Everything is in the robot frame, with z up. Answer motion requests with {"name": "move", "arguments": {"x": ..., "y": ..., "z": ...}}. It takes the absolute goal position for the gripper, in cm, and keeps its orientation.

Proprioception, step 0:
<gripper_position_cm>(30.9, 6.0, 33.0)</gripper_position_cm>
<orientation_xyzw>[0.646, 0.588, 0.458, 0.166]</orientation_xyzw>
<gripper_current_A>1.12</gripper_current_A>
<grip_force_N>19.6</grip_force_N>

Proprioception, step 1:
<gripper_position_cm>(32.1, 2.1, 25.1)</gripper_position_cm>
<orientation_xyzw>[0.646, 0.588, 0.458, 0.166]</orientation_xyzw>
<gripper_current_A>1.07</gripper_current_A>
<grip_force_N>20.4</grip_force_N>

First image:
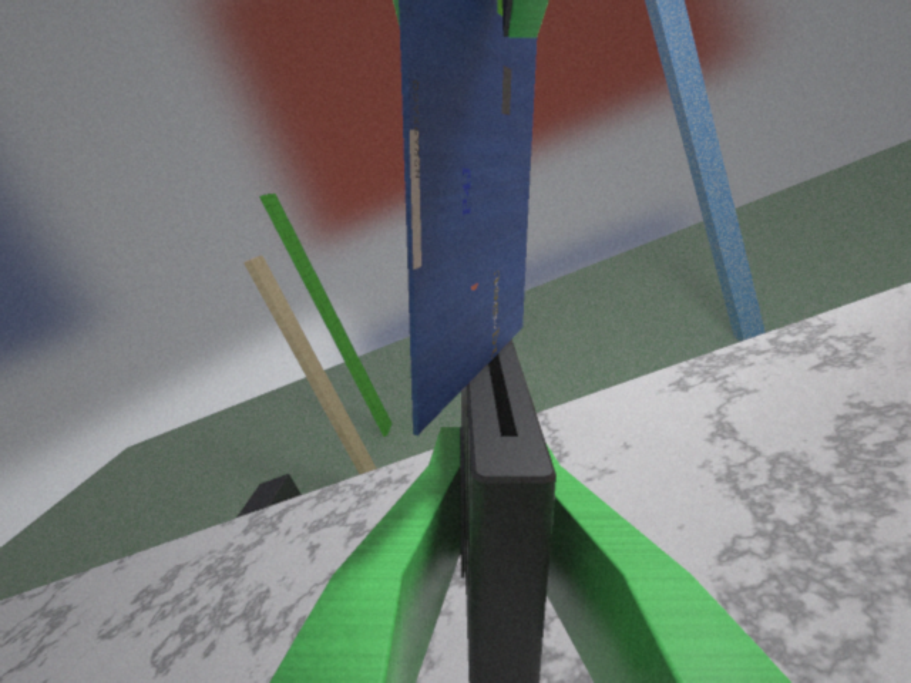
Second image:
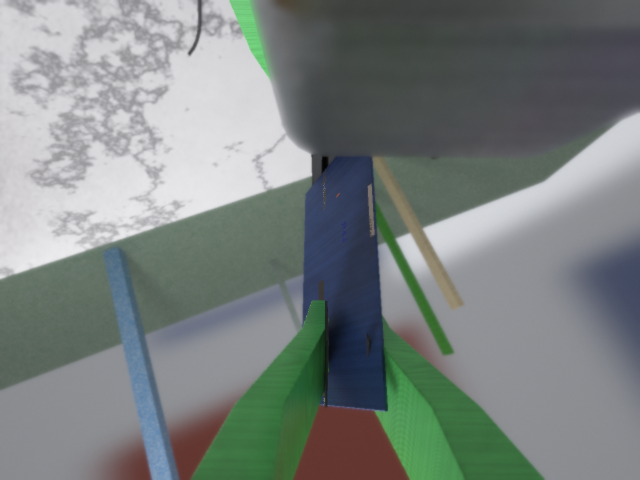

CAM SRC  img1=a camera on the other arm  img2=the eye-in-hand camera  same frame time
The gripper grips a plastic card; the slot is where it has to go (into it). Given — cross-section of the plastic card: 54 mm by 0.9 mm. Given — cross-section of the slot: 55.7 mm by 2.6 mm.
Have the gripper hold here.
{"name": "move", "arguments": {"x": 32.1, "y": 2.1, "z": 25.1}}
